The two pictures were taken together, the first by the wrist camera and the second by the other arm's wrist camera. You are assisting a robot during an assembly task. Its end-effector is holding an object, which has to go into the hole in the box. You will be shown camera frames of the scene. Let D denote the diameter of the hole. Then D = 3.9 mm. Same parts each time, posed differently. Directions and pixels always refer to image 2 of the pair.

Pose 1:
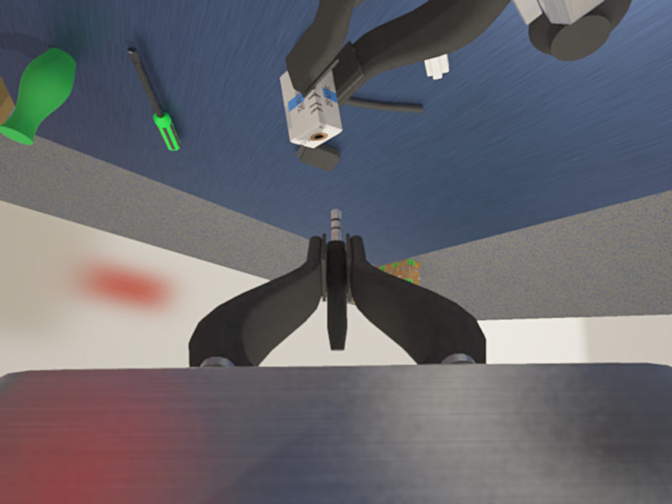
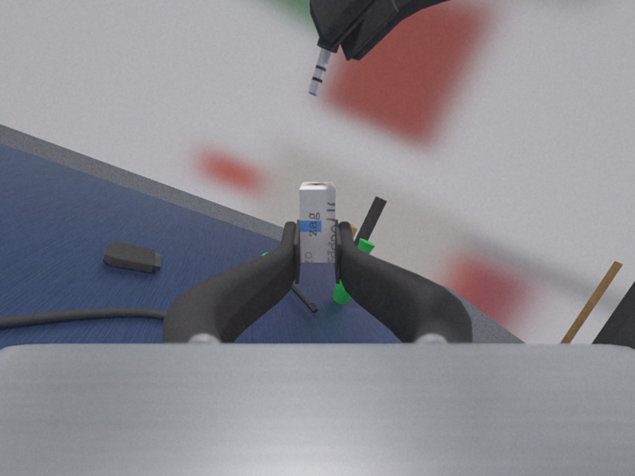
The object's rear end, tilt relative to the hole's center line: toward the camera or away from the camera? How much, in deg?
7 degrees toward

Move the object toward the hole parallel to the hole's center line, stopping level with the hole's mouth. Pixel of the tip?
(312, 184)

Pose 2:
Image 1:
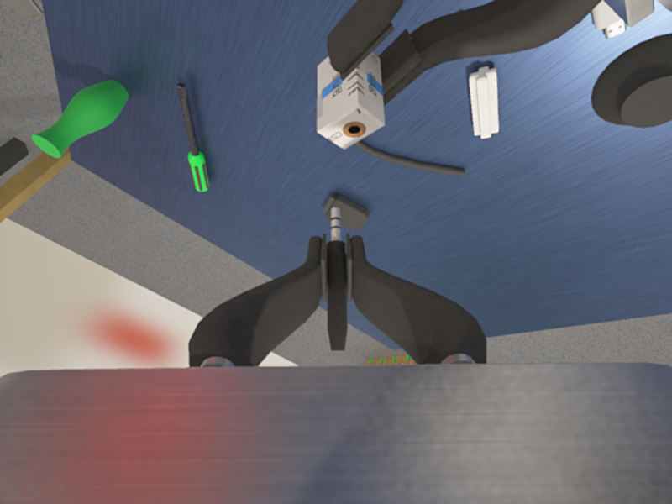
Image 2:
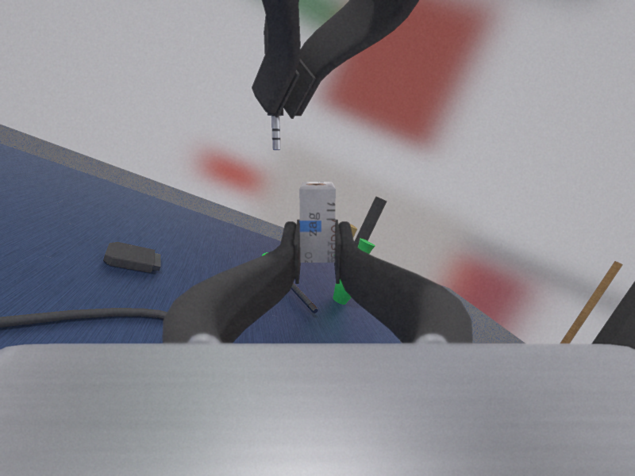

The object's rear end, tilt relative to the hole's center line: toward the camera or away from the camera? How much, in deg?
0 degrees

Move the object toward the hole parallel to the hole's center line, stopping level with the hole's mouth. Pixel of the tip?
(277, 178)

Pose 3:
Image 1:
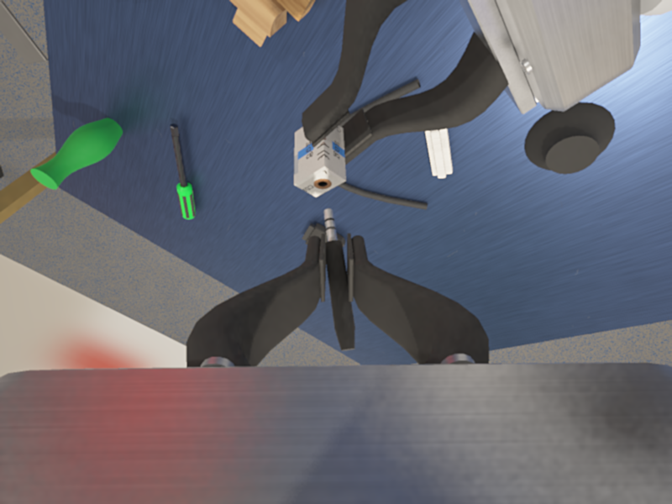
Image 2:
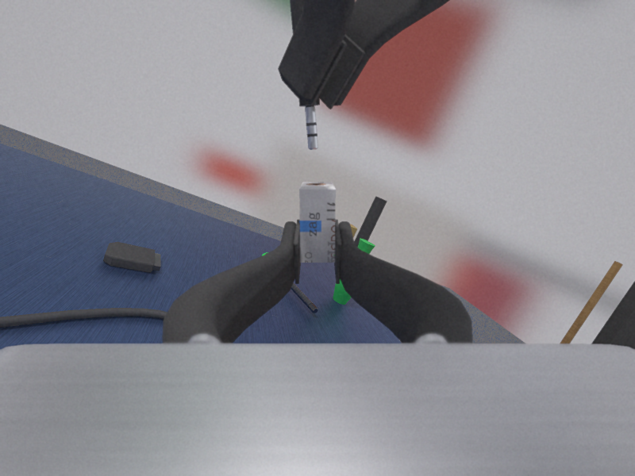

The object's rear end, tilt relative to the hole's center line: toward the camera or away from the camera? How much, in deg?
3 degrees toward

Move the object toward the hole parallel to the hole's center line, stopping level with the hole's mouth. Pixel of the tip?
(313, 184)

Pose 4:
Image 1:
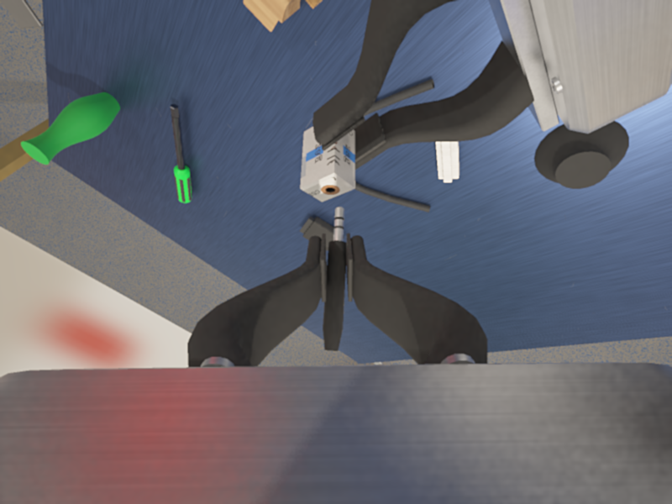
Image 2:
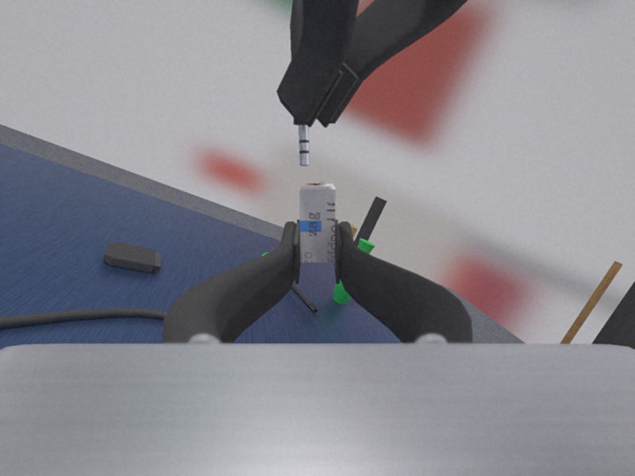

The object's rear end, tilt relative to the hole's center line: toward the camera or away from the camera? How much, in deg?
4 degrees away

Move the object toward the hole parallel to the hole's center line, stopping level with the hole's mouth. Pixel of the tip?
(304, 184)

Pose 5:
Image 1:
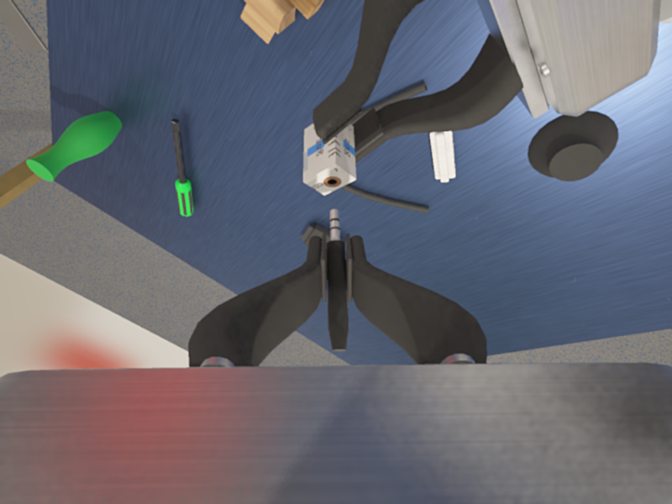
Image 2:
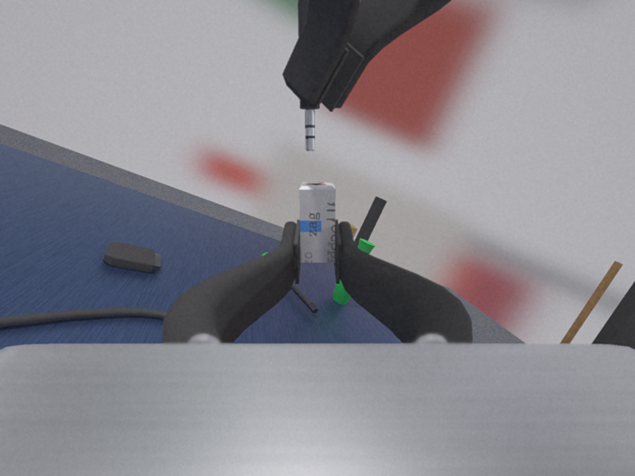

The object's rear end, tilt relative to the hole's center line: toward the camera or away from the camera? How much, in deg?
1 degree toward

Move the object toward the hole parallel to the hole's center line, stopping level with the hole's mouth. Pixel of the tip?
(310, 184)

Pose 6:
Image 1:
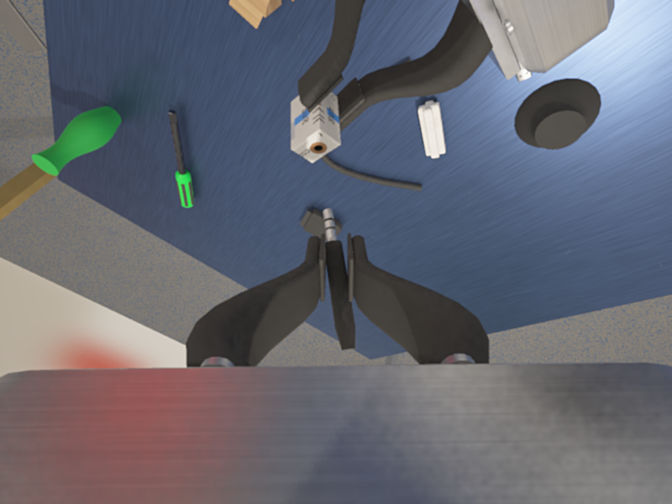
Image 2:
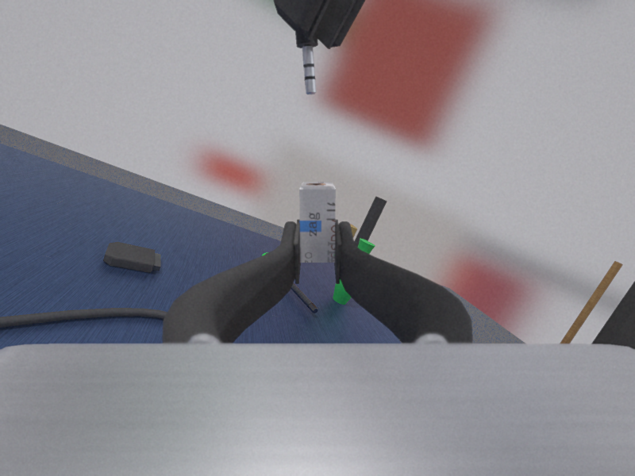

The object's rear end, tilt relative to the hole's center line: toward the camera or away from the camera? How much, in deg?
3 degrees toward

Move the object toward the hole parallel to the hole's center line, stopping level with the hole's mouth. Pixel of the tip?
(311, 184)
